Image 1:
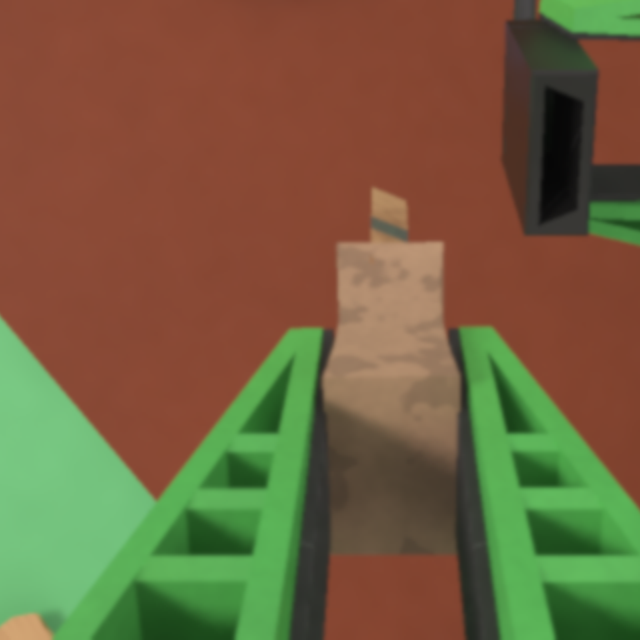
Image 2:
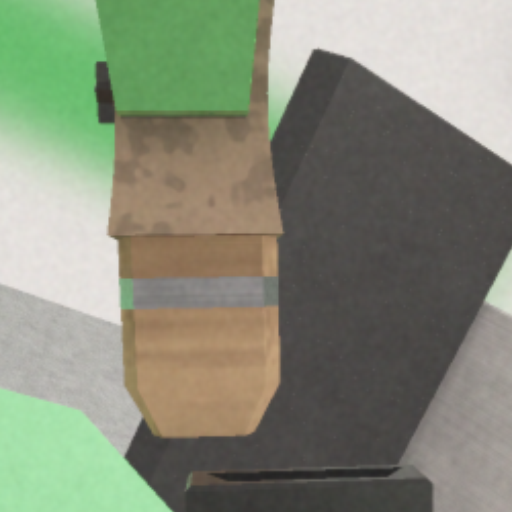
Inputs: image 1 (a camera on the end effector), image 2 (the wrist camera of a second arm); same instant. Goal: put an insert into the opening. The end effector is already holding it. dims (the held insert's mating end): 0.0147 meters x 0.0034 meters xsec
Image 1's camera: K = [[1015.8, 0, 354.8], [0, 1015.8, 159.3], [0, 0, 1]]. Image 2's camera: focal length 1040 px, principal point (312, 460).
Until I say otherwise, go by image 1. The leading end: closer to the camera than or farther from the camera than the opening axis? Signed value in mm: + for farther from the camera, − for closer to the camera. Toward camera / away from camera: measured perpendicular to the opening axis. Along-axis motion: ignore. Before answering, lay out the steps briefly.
Image 1: leading end at (389, 234), opening at (561, 156)
Image 2: leading end at (203, 434), opening at (306, 474)
Let g be the gap along the axis, d the offset away from image 1's camera, and s the offset to the right in image 1
s ≈ -19.4 mm
In image 1 it looks 0.1 mm out along the axis: 0.38 g + 0.9 d + 0.21 s = 0.1
In image 2 it looks 3.9 mm out along the axis: 0.98 g - 0.05 d - 0.17 s = 3.9
Solving: g = 0.8 mm, d = 4.3 mm
Final answer: 4.3
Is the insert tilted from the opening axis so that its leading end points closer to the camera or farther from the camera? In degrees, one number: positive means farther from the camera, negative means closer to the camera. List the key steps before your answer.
Leading end at (389, 234)
30 mm back along its center line: (391, 392)
If it were straight, that would be at (391, 392)
The difference has a component of 0.0 px closer to the camera
At about 10.84 px/mm, that's 0.0 / 10.84 = 0.0 mm
Its tail end leans asin(0.0 / 30) = 0° that way
Final answer: 0
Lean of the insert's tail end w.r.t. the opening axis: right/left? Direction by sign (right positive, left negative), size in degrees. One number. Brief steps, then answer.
Leading end at (389, 234)
30 mm back along its center line: (391, 392)
If it were straight, that would be at (391, 392)
The difference has a component of 0.0 px left
At about 12.46 px/mm, that's 0.0 / 12.46 = 0.0 mm
Its tail end leans asin(0.0 / 30) = 0° that way
Final answer: 0
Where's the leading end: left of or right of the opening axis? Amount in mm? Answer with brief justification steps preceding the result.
Leading end at (389, 234), opening at (561, 156)
Gap along the axis ≈ 0.9 mm
Pushed straight in, it lands at (389, 230)
Its miss has a component of 183.0 px left
Scale that way ≈ 9.45 px/mm
Offset = 183.0 / 9.45 = 19.4 mm
Final answer: left, 19.4 mm
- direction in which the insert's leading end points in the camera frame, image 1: [0.03, -0.35, 0.94]
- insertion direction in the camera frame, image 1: [0.03, -0.35, 0.94]
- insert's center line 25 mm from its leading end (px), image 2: (194, 160)
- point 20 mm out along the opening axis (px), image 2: (302, 211)
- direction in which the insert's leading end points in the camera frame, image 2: [0.02, 0.99, 0.16]
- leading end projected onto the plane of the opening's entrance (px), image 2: (204, 444)
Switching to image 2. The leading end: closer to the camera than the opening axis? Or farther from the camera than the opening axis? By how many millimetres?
farther, 17.8 mm
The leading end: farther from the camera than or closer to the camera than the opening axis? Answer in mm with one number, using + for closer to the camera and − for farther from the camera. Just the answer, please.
-17.8
